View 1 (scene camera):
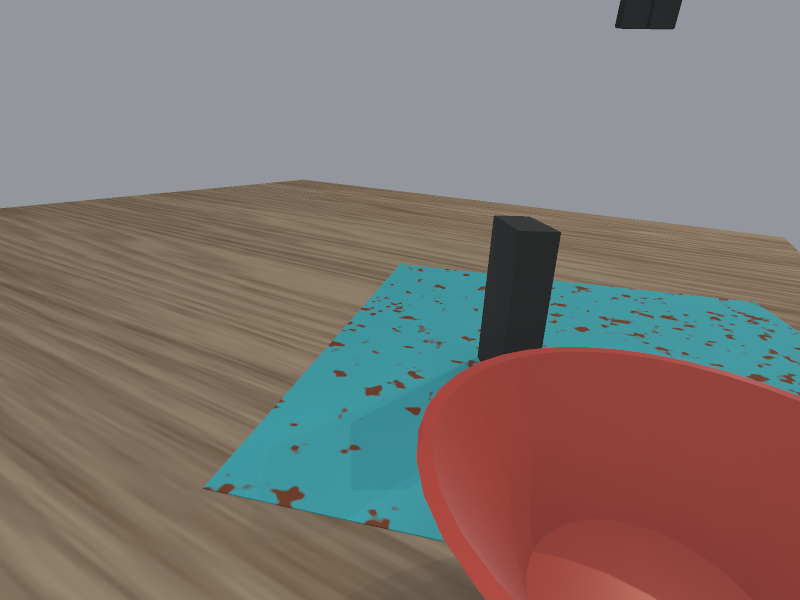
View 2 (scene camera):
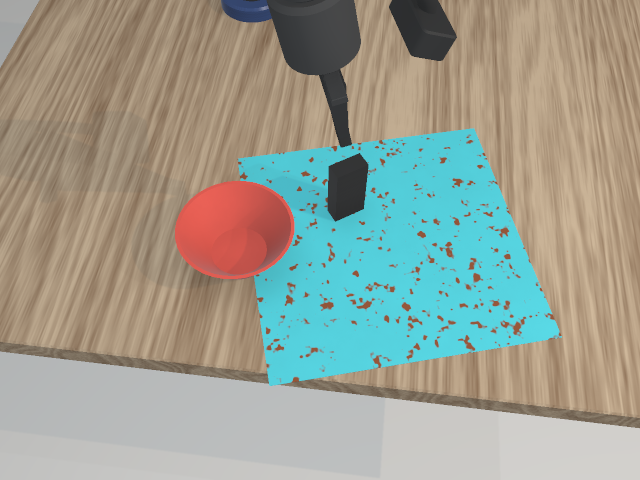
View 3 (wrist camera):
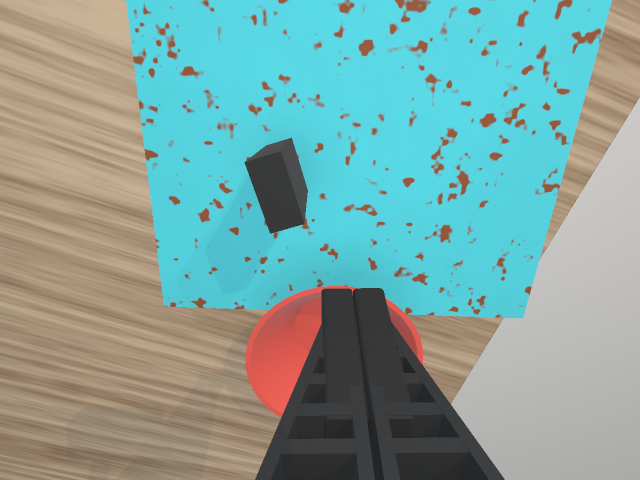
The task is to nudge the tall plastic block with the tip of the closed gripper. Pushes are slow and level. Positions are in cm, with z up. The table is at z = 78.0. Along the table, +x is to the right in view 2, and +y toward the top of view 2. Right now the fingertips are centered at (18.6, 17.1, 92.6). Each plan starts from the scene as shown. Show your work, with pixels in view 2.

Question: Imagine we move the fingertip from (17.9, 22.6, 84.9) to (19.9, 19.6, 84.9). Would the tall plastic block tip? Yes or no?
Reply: Center of mass: (347, 188)
Path: (332, 150) to (353, 174)
The push is 6.9 cm up, and the edge of the base is 0.9 cm past the center of mass.
Tipping takes table friction over about 0.1, and most tables have more.
Answer: Yes

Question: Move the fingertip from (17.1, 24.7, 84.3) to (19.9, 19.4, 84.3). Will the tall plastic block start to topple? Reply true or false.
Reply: Center of mass: (347, 188)
Path: (324, 139) to (353, 179)
The push is 6.3 cm up, and the edge of the base is 0.9 cm past the center of mass.
Tipping takes table friction over about 0.1, and most tables have more.
Answer: true
